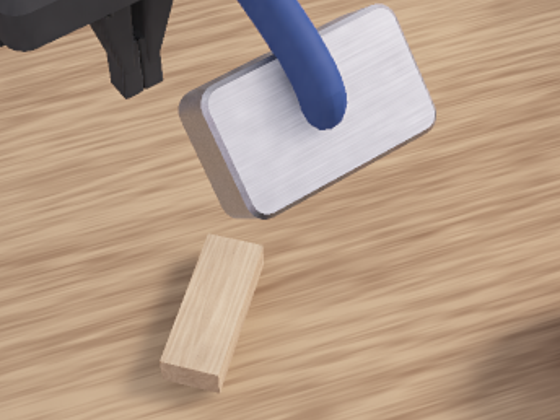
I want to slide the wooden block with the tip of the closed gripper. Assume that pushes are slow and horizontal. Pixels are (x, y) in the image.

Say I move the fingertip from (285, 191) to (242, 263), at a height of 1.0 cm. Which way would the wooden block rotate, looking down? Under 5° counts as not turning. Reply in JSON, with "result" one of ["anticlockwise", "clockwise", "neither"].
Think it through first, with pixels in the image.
In the image, it goes mostly down.
The center of mass is at (213, 311).
The push's line passes through the center of mass.
Pushing down, through the center of mass, slides it with almost no turn.
Answer: {"result": "neither"}
